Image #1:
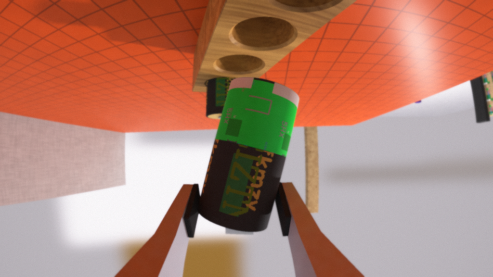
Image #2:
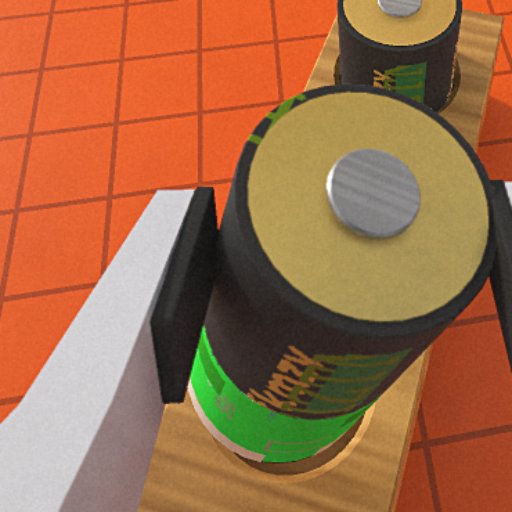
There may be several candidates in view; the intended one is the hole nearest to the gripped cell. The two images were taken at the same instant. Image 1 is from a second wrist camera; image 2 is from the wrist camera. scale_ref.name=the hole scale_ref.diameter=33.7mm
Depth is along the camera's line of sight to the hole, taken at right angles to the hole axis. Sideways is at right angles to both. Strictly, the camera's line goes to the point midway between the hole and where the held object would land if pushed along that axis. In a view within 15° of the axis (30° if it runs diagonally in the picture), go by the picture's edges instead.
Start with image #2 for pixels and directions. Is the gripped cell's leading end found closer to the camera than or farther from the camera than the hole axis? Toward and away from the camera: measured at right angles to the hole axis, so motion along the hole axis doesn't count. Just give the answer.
closer
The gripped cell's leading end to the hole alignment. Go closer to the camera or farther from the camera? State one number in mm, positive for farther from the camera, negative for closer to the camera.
+5.4
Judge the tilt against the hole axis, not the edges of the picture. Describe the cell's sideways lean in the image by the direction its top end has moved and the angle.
Right, 15°
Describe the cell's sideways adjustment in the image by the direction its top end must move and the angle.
Left, 15°
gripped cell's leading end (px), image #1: [264, 91]
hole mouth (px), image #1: [263, 36]
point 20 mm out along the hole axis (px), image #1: [265, 69]
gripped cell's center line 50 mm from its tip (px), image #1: [238, 195]
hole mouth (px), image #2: [291, 383]
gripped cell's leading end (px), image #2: [281, 357]
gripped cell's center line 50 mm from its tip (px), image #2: [350, 234]
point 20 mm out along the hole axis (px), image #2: [283, 352]
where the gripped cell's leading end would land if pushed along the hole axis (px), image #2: [295, 410]
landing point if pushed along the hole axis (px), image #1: [262, 30]
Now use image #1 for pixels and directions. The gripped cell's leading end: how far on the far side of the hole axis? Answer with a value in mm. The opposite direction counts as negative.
-5.4
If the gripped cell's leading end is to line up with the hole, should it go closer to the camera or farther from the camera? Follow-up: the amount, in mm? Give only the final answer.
farther, 5.4 mm
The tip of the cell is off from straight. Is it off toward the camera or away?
away
